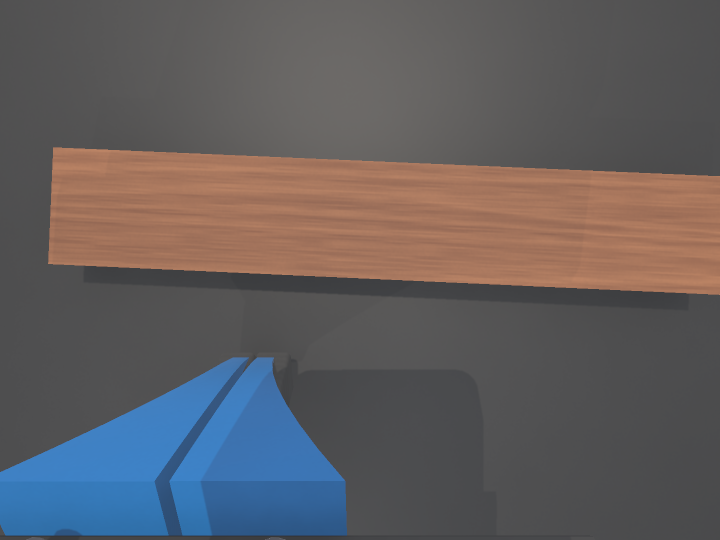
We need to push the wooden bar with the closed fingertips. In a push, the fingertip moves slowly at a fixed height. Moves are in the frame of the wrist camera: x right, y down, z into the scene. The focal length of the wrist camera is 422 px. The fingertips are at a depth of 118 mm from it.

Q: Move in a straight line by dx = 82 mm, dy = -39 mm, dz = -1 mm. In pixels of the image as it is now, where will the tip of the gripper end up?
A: [550, 231]

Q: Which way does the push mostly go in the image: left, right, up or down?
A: right

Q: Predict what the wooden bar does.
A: It slides, and turns counterclockwise by about 10° (seen from above).
